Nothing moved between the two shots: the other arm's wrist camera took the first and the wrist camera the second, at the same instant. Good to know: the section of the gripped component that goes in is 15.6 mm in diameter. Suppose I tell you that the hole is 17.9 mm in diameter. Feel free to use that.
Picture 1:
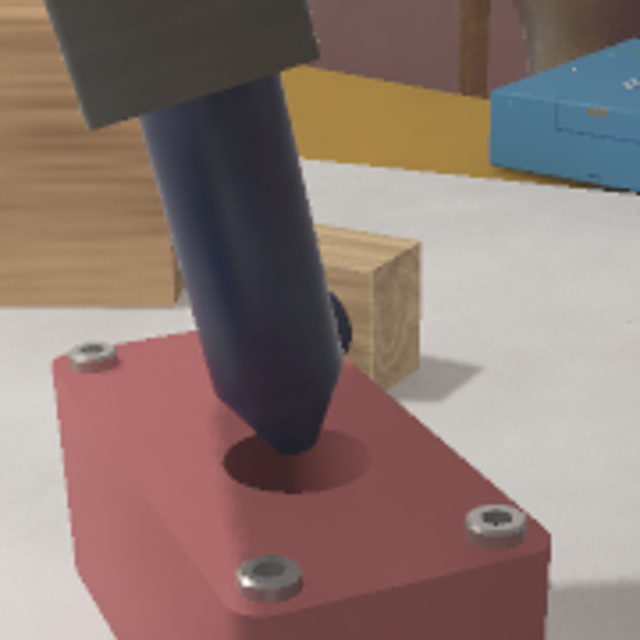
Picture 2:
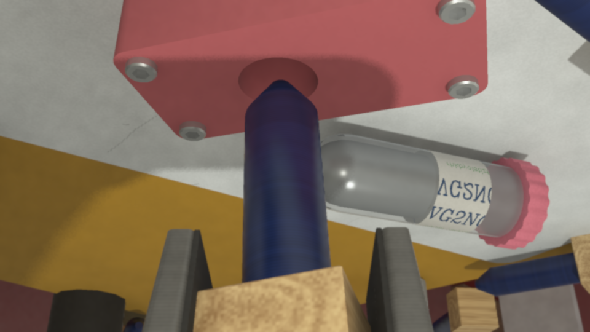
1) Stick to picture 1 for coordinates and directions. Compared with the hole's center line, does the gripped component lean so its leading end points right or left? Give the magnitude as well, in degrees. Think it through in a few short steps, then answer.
Leading end at (296, 445)
30 mm back along its center line: (235, 199)
If it were straight, that would be at (288, 193)
The difference has a component of 53.8 px left
At about 9.2 px/mm, that's 53.8 / 9.2 = 5.8 mm
Its tail end leans asin(5.8 / 30) = 11° that way, so its leading end points right
Answer: right, 11°
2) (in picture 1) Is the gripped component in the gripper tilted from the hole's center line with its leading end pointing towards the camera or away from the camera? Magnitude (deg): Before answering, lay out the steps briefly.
If it were straight, the gripped component would be seen about 65° from end-on
It's seen about 66° from end-on
Its tail end leans 66 - 65 = 1° away from the camera, so its leading end points towards the camera
Answer: towards, 1°
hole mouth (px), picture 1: (297, 459)
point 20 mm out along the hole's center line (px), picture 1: (292, 297)
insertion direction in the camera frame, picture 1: [0.03, 0.84, 0.54]
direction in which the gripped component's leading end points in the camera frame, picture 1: [0.23, 0.83, 0.51]
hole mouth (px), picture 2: (278, 82)
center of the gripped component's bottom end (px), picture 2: (280, 87)
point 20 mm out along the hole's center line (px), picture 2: (277, 160)
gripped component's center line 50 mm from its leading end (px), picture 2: (287, 290)
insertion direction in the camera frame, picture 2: [0.00, -0.88, 0.47]
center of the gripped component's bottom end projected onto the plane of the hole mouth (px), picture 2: (280, 82)
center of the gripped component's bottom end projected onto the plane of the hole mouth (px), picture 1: (296, 457)
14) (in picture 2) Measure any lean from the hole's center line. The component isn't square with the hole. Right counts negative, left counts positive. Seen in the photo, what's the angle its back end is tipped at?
-2°
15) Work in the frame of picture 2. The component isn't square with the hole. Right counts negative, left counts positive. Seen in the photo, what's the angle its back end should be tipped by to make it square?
2°
